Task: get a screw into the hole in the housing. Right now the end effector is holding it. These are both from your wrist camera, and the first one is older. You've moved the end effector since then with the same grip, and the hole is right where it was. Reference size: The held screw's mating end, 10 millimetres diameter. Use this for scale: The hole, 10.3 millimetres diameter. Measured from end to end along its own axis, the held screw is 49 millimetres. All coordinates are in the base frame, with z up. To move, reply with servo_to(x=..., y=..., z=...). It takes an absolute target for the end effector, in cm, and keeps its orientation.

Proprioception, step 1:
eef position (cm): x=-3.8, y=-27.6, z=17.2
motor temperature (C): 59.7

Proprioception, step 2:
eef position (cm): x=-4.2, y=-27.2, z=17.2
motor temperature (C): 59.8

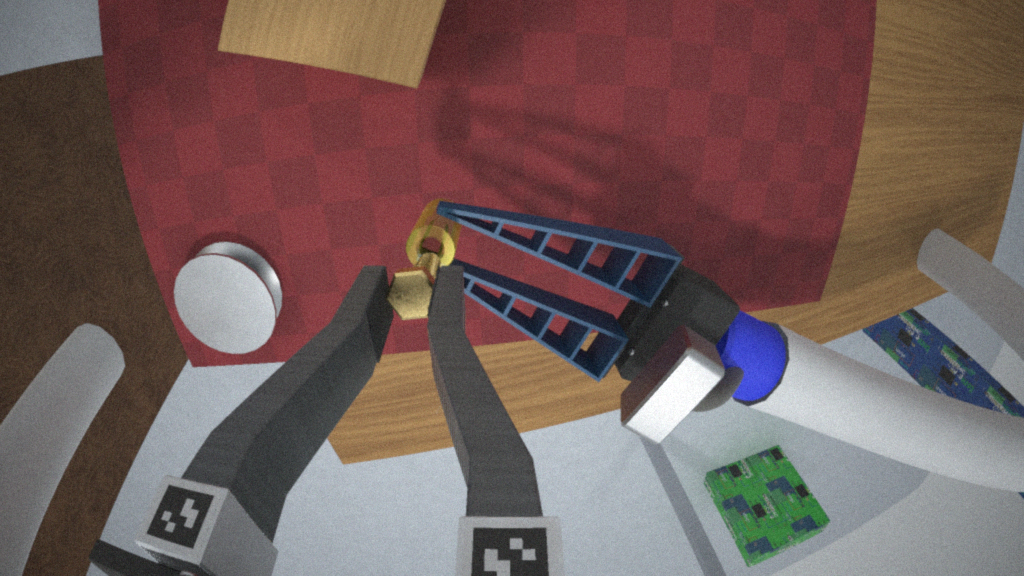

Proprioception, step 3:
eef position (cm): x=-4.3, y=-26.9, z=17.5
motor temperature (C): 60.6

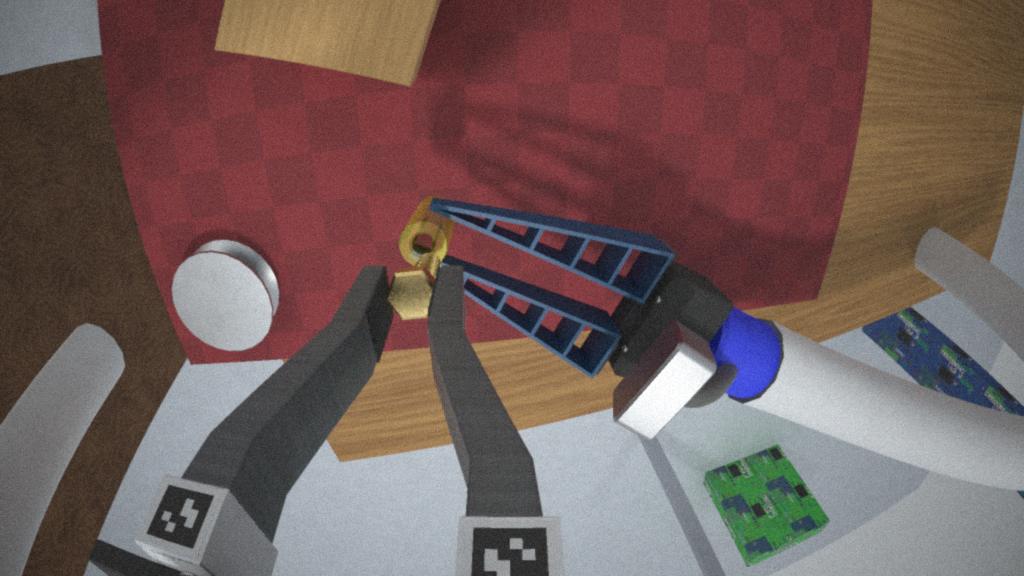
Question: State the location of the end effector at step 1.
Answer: x=-3.8, y=-27.6, z=17.2
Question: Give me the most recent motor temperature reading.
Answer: 60.6 C
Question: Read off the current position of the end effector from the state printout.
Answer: x=-4.3, y=-26.9, z=17.5
